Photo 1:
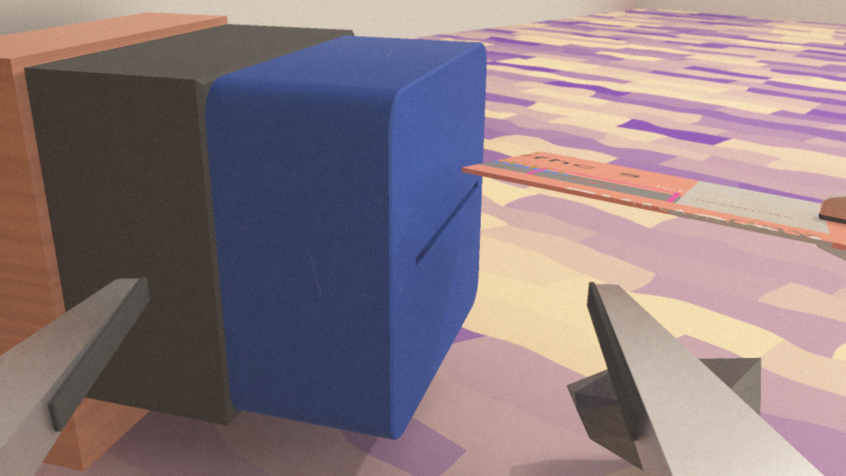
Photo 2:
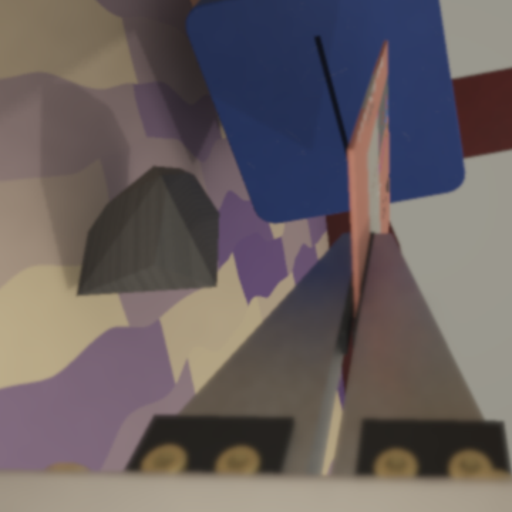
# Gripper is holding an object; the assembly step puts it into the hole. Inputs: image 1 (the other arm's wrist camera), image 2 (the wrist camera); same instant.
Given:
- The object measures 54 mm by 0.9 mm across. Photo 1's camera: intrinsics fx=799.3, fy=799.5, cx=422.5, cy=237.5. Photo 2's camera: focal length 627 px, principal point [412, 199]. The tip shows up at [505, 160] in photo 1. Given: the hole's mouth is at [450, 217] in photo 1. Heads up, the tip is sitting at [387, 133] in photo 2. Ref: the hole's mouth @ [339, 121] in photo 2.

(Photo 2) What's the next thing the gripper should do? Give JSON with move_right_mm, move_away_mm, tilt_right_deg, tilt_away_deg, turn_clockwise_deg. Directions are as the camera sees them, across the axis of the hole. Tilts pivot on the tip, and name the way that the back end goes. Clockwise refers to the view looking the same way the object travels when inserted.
{"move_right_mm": -14.3, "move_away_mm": 2.0, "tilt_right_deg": 5, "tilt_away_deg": 8, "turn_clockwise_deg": -10}
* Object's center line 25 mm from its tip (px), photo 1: [618, 181]
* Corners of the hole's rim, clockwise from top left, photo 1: [477, 180], [477, 187], [416, 265], [416, 257]
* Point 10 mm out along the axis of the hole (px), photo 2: [338, 136]
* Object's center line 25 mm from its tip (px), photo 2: [381, 165]
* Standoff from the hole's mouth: 11.8 mm
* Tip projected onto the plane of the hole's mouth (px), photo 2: [386, 116]
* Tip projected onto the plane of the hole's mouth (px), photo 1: [453, 155]
